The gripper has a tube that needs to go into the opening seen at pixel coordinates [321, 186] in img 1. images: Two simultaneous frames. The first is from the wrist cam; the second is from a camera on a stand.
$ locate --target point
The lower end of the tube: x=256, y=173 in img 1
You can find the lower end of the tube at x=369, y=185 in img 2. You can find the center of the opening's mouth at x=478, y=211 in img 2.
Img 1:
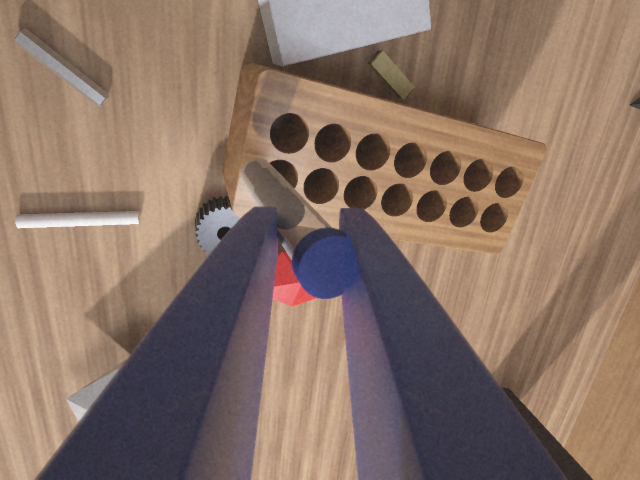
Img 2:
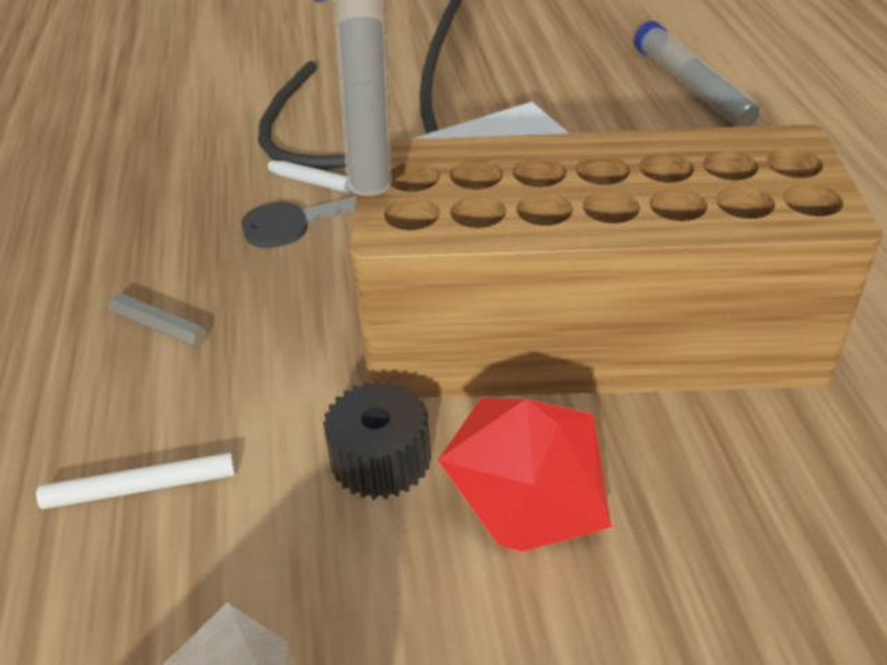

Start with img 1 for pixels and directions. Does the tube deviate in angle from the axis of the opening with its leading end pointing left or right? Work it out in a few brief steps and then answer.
Leading end at x=256, y=173
50 mm back along its center line: x=285, y=210
If it were straight, that would be at x=278, y=213
The difference has a component of 7.8 px right
At about 2.95 px/mm, that's 7.8 / 2.95 = 2.6 mm
Its tail end leans asin(2.6 / 50) = 3° that way, so its leading end points left
So: Left
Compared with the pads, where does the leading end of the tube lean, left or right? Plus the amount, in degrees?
Left, 18°
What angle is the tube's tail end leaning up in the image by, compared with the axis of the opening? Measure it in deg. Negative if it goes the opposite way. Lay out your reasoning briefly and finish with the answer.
Leading end at x=256, y=173
50 mm back along its center line: x=285, y=210
If it were straight, that would be at x=278, y=213
The difference has a component of 2.5 px up in the image
At about 2.79 px/mm, that's 2.5 / 2.79 = 0.9 mm
Its tail end leans asin(0.9 / 50) = 1° that way, so its leading end points down in the image
So: 1
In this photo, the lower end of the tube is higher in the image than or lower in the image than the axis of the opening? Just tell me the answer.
Higher
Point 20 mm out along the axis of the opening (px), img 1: x=333, y=199
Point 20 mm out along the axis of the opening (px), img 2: x=477, y=157
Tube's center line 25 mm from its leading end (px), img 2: x=365, y=113
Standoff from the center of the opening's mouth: 9.4 mm
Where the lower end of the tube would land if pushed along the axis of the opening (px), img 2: x=372, y=209
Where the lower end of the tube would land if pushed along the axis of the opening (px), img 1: x=253, y=167
